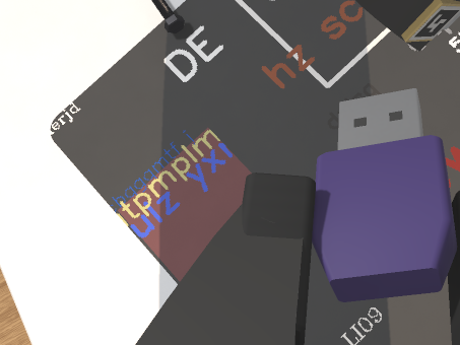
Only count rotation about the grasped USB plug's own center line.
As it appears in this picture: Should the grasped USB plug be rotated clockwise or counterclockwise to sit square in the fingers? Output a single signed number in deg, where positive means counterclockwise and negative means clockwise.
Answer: -19

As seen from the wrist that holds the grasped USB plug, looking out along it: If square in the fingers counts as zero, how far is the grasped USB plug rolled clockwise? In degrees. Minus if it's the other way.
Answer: -19

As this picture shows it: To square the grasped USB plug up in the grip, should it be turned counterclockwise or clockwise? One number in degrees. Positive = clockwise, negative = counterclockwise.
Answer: 19

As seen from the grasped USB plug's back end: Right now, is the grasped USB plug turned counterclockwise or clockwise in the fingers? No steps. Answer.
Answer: Counterclockwise
